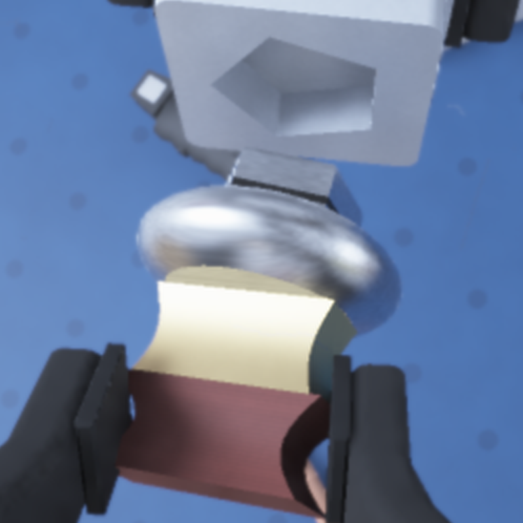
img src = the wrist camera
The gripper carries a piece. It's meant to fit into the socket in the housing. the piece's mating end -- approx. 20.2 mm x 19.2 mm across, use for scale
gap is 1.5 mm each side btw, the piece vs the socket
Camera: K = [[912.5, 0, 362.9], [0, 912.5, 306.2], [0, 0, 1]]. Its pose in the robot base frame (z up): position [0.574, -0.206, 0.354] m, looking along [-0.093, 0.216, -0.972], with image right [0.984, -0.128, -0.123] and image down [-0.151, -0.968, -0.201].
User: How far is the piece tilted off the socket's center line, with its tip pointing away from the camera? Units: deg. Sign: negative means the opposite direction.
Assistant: -1
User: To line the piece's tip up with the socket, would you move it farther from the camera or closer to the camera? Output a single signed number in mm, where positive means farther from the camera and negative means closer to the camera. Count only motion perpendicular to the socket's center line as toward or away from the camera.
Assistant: -5.4
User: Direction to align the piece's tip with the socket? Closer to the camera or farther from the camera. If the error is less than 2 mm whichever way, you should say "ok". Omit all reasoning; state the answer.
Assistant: Closer
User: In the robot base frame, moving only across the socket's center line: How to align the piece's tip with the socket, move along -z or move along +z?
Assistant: +z
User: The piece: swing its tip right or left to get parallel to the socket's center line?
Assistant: Left
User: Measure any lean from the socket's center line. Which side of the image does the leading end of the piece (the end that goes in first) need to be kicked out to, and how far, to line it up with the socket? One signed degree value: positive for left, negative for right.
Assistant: 8°
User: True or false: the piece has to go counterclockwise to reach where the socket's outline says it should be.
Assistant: False.
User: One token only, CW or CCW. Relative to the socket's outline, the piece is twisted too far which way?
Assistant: CCW
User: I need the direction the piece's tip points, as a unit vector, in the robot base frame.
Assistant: [0.33, 0.93, -0.18]
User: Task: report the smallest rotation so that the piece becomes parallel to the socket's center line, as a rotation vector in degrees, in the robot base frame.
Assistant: [1, 1, 8]
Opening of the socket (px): [300, 93]
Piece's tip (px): [293, 185]
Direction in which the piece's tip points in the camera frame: [0.22, -0.91, 0.34]
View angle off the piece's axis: 64°
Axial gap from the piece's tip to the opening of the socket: 11.2 mm
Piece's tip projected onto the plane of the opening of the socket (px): [302, 115]
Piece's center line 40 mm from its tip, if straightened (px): [259, 473]
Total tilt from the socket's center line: 8°
